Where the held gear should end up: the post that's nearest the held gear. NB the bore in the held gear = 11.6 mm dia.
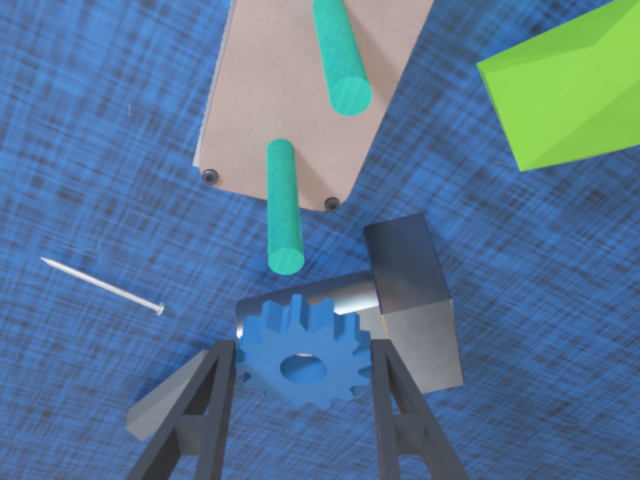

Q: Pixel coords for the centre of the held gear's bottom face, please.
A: [305, 341]

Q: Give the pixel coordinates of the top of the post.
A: [286, 261]

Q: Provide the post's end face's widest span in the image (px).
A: 36

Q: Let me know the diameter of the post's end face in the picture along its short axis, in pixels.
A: 26

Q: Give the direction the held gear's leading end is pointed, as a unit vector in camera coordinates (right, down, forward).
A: [0.04, -0.64, 0.77]

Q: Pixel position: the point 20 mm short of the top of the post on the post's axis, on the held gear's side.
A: [288, 311]

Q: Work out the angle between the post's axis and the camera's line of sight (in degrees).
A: 42

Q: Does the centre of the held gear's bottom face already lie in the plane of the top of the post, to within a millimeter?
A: no

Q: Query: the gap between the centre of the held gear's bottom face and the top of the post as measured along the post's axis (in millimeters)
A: 28.6

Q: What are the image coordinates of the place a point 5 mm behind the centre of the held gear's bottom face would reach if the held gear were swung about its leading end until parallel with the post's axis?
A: [306, 356]

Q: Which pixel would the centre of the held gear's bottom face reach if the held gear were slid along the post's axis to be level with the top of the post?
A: [299, 266]

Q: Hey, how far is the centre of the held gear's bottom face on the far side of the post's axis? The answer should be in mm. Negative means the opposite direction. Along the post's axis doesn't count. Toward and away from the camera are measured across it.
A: 2.3

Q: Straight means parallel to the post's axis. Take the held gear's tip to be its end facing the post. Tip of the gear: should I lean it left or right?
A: Left.

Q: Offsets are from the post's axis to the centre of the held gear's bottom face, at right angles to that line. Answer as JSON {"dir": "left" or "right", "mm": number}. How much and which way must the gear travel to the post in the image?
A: {"dir": "left", "mm": 3.9}

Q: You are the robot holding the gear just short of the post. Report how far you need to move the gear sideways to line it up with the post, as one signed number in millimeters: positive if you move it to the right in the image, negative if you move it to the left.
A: -3.9 mm

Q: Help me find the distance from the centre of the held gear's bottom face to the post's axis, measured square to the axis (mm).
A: 4.5
